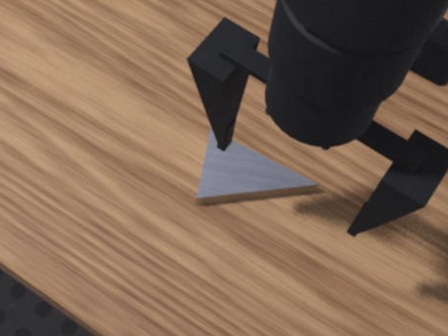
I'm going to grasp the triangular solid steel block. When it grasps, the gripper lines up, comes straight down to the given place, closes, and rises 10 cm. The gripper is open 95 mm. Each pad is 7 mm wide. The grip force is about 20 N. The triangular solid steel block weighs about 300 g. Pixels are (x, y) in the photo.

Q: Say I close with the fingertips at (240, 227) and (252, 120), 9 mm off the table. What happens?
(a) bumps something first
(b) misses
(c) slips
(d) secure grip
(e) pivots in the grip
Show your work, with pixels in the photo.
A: Way in: clear.
The fingers overlap it by 5 mm from their tips.
Width at the pads: 41 mm
Once gripped, the pads press on it about 20° from head-on.
Weight: about 300 g
Center of mass: (240, 173), 4 mm horizontally from the middle of where it's gripped
The pads can hold that.
Answer: d
